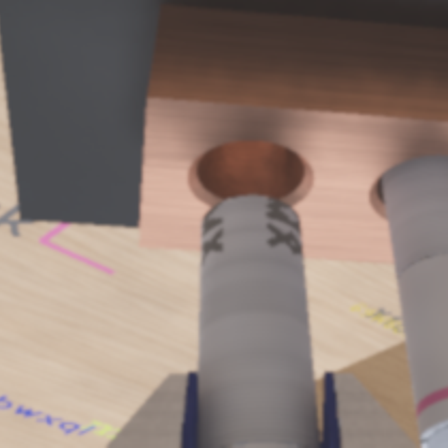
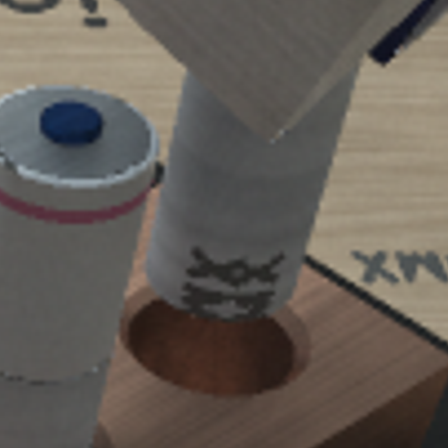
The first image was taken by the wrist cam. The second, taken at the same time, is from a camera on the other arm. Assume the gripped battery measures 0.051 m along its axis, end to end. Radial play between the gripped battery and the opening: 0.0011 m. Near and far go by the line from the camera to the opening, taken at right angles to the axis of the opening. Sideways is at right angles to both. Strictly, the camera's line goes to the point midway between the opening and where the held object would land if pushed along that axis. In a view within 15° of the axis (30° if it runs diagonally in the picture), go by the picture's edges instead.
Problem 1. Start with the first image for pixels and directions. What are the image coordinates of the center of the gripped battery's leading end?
(250, 222)

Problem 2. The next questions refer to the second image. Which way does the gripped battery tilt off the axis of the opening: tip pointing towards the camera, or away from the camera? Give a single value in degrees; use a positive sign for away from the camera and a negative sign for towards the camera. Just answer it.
2

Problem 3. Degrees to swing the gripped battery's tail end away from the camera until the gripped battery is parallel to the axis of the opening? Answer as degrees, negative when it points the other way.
2

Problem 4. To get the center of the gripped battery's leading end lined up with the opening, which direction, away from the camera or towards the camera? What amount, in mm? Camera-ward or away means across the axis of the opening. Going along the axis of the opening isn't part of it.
0 mm

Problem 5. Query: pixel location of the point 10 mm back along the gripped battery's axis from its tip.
(240, 189)

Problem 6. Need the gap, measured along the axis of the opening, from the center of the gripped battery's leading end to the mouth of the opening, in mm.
6 mm

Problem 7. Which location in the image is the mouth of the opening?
(213, 333)

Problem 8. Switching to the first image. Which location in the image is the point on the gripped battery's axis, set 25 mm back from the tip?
(257, 414)

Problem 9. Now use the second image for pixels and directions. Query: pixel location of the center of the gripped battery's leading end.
(218, 276)

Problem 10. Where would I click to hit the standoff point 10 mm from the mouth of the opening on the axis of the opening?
(236, 249)

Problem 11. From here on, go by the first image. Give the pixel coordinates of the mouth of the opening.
(250, 180)

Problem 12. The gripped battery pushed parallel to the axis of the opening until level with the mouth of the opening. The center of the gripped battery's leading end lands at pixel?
(250, 184)

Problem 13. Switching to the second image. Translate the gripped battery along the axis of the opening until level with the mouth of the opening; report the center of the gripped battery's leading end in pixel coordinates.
(204, 328)

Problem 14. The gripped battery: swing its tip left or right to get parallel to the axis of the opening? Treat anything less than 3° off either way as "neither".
neither
